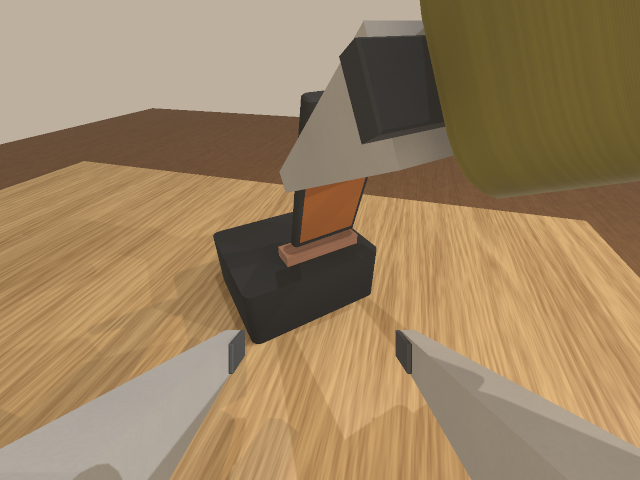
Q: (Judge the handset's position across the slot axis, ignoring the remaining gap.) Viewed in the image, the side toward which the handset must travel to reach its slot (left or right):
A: Left

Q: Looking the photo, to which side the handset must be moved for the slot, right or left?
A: Left

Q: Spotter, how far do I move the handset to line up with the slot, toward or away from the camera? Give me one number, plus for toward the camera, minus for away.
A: +4.1 mm

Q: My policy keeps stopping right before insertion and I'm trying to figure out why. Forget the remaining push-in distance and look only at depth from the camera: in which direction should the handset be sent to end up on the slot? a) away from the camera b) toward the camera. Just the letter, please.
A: b

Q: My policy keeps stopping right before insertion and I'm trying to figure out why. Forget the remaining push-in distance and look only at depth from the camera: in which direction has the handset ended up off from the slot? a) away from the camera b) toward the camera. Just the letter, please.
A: a

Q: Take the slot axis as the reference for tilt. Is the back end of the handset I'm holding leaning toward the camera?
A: Yes.

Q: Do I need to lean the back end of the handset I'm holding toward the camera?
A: No.

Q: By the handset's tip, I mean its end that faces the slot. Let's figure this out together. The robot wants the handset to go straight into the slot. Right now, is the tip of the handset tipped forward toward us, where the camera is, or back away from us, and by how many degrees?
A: Back away from us, 15.8 degrees.

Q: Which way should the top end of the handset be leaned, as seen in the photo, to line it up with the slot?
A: Left
